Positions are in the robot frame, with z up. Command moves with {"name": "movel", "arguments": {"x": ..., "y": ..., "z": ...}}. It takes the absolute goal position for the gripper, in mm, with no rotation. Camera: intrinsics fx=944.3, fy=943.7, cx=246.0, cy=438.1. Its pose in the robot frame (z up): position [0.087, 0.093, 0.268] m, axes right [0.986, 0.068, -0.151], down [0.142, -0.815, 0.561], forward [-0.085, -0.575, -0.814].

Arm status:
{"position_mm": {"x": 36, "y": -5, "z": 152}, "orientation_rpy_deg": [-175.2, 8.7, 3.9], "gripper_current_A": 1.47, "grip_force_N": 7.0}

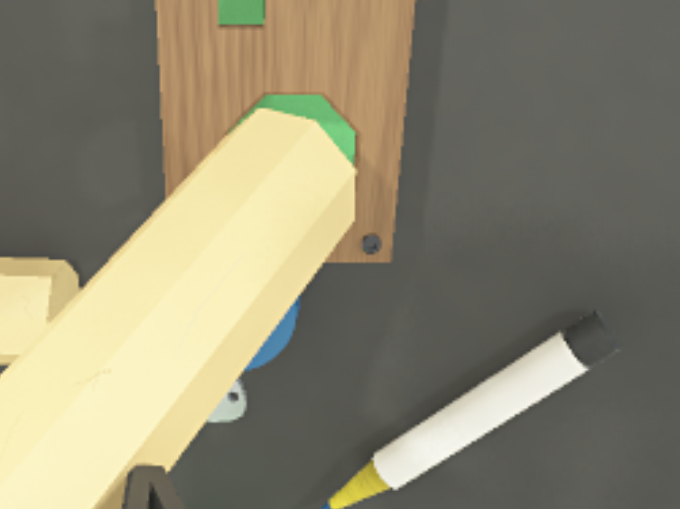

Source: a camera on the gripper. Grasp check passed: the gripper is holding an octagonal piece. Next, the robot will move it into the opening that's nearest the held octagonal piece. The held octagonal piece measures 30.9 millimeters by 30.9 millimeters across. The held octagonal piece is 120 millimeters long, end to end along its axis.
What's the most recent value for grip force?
7.0 N

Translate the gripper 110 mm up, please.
{"name": "movel", "arguments": {"x": 36, "y": -5, "z": 262}}
